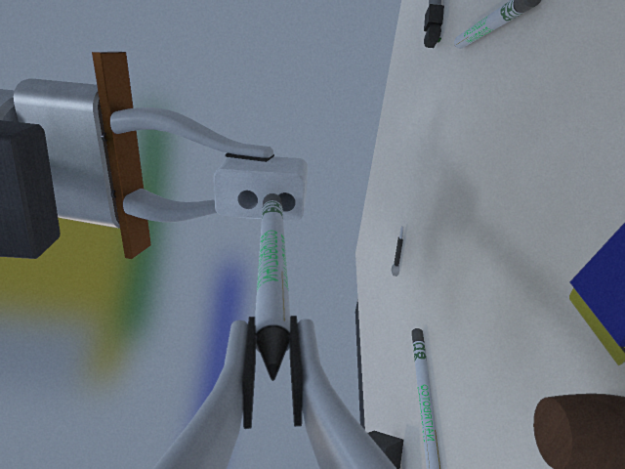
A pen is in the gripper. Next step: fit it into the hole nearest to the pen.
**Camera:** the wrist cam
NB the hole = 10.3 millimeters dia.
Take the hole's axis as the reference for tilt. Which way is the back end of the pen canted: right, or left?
It's canted right.
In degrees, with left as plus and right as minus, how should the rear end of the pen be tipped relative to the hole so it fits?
+6°
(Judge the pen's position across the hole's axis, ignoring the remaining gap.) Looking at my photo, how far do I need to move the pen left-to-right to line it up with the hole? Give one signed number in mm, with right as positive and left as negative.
+6 mm
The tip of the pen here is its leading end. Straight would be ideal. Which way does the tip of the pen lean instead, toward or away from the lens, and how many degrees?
Away from the lens, 5°
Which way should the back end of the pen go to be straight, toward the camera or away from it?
Away from the camera, by 5°.
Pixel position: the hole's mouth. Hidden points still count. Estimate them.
[285, 202]
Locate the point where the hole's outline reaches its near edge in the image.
[288, 193]
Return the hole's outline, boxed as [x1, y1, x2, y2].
[275, 192, 295, 211]
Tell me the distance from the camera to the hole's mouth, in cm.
21.1 cm
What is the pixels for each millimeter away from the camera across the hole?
1.8
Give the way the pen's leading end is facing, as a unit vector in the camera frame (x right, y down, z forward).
[-0.09, -0.38, 0.92]
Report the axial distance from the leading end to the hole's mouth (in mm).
2 mm
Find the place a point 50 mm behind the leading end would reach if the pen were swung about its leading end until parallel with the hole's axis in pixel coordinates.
[256, 247]
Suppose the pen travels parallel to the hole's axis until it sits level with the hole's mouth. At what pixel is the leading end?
[272, 200]
